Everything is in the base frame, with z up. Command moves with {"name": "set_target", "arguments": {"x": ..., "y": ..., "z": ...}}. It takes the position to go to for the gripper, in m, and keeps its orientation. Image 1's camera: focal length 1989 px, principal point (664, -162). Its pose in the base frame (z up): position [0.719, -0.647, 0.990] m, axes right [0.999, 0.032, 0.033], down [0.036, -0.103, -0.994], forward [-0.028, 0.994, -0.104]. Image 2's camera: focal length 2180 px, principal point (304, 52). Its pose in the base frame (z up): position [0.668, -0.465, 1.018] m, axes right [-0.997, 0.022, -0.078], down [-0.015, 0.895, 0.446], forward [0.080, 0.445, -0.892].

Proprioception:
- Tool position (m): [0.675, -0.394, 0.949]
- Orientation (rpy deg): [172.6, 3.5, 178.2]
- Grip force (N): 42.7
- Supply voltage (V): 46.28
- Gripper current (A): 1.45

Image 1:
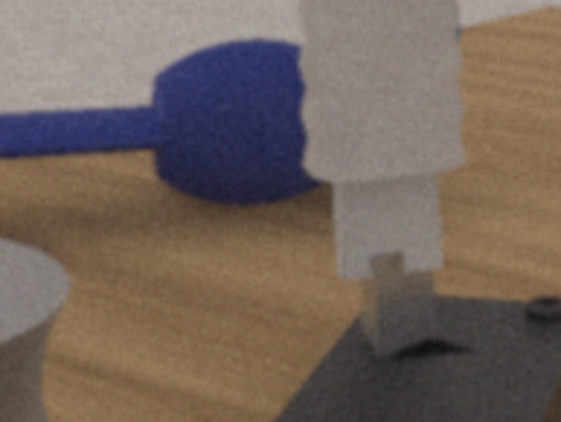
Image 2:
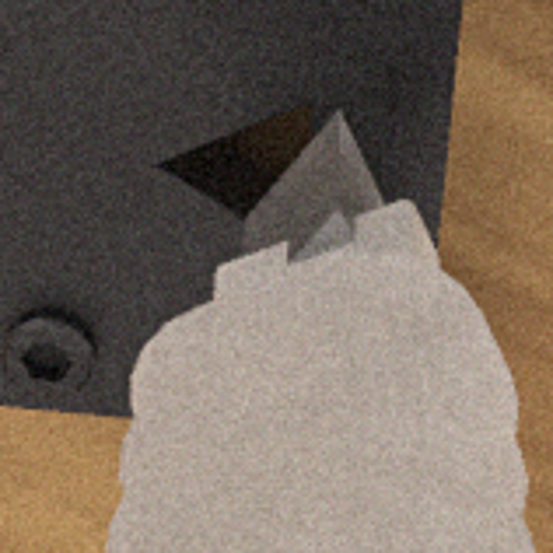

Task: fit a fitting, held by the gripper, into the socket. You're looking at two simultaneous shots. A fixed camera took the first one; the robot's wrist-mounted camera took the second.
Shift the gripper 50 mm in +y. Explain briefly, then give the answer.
Now at [0.675, -0.394, 0.949]
Move by [0.000, 0.050, 0.000]
x: 0.675 + 0.000 = 0.675
y: -0.394 + 0.050 = -0.344
z: 0.949 + 0.000 = 0.949
=> {"name": "set_target", "arguments": {"x": 0.675, "y": -0.344, "z": 0.949}}
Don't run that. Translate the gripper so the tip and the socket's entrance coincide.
{"name": "set_target", "arguments": {"x": 0.680, "y": -0.394, "z": 0.949}}
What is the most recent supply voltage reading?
46.28 V
